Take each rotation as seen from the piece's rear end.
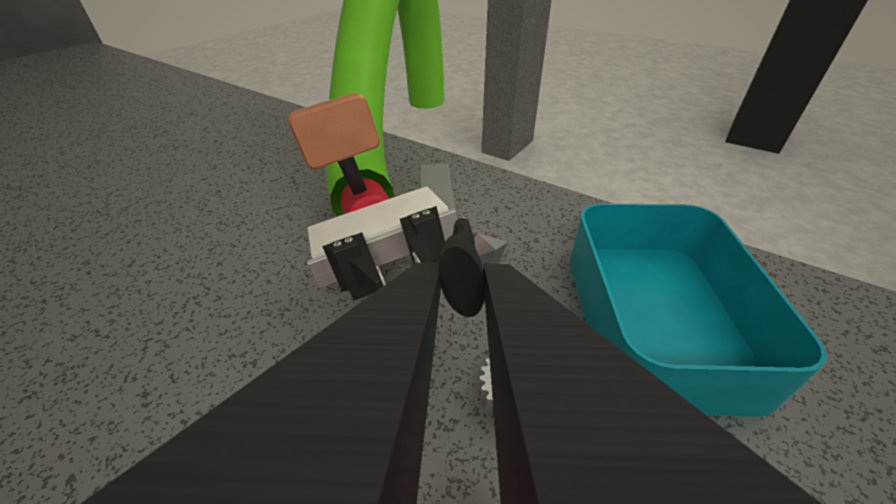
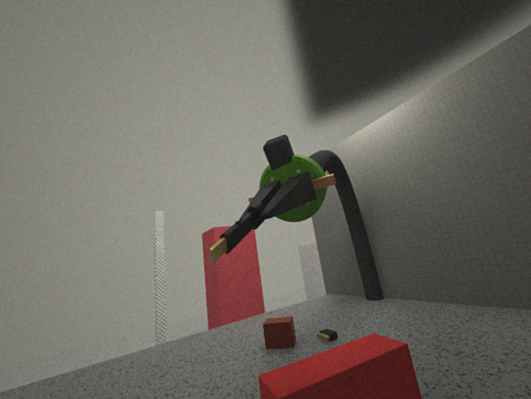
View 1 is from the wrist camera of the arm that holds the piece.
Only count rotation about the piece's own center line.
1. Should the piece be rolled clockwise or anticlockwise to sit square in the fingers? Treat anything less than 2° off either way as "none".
Clockwise

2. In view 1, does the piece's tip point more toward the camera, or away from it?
Away
